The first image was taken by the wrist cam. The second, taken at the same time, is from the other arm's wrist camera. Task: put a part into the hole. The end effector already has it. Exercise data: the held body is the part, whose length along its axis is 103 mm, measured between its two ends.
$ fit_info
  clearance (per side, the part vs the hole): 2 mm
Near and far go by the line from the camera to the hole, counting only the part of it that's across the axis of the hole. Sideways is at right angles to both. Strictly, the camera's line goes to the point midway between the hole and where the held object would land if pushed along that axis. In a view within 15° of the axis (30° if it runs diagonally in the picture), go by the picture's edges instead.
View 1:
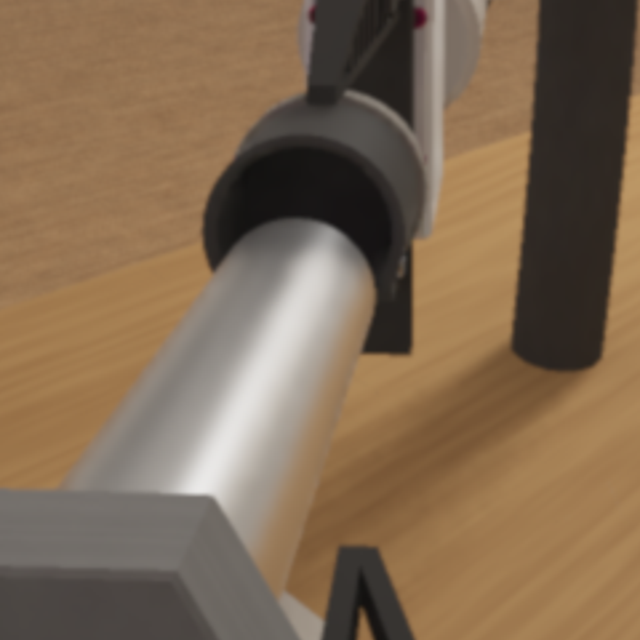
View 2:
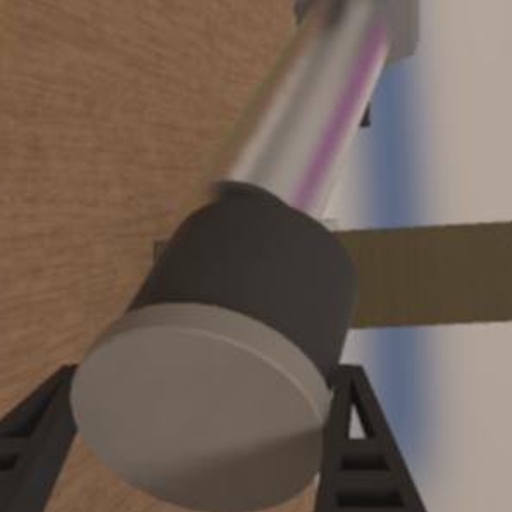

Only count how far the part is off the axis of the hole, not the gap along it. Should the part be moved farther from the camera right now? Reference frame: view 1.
No

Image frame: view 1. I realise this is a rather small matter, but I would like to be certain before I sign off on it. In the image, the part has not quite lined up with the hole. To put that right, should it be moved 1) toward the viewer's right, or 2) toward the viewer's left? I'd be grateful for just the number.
2

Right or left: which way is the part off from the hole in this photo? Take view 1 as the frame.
It's off to the right.

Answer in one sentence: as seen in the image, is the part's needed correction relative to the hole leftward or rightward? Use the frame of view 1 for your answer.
Its needed correction is leftward.
